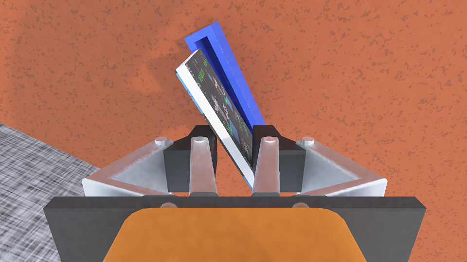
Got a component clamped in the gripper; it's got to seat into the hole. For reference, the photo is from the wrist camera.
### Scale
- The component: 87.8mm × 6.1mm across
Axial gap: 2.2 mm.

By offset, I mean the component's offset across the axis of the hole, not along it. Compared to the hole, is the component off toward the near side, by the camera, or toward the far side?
Toward the far side, 4 mm.
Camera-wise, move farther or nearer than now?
Nearer
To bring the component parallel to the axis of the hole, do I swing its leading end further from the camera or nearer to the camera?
nearer
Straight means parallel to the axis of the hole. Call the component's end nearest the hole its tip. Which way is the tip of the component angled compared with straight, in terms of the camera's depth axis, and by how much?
Away from the camera, 9°
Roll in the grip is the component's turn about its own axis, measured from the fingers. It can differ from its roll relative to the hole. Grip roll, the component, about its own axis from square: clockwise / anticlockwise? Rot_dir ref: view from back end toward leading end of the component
anticlockwise
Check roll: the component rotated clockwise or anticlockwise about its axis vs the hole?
anticlockwise
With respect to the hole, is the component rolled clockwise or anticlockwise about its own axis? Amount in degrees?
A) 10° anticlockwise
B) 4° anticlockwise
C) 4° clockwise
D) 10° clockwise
B
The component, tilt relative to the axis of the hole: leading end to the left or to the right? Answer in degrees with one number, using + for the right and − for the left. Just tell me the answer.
-7
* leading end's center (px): [226, 99]
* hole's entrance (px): [227, 93]
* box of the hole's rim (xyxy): [194, 36, 256, 142]
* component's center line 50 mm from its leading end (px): [229, 118]
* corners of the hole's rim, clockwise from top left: [194, 42], [206, 36], [256, 138], [245, 142]
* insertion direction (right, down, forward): [0.09, -0.44, 0.89]
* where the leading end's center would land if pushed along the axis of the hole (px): [226, 98]
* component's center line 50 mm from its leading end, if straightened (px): [217, 125]
